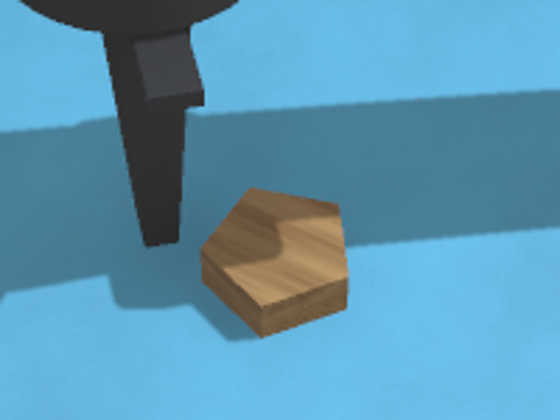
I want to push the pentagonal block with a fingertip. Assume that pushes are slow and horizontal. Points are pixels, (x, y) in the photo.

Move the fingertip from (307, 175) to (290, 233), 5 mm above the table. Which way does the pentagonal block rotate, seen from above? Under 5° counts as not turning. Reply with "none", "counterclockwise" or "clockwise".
none
